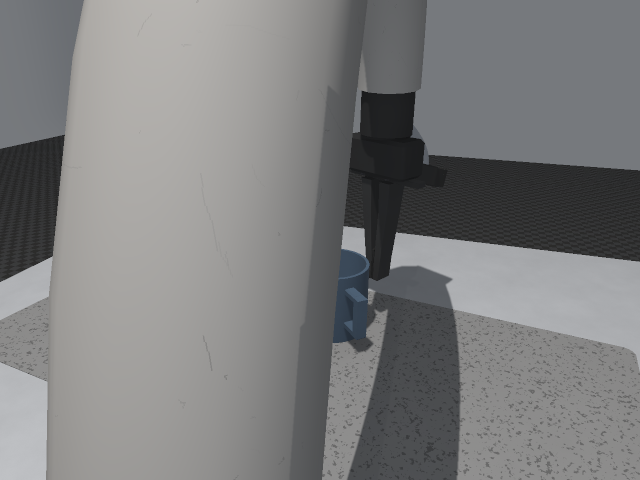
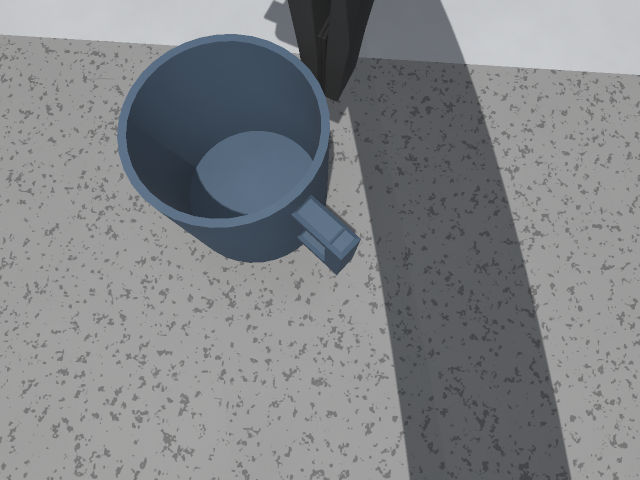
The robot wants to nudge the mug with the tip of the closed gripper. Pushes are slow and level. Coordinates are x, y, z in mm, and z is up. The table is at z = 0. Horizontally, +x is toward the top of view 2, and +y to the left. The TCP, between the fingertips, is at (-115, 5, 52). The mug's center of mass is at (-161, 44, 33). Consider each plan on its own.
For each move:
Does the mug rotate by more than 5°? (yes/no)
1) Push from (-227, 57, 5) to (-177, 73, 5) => yes
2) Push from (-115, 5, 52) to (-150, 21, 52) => yes
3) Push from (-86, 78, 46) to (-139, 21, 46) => yes
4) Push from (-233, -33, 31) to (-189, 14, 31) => no
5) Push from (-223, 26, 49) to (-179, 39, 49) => no
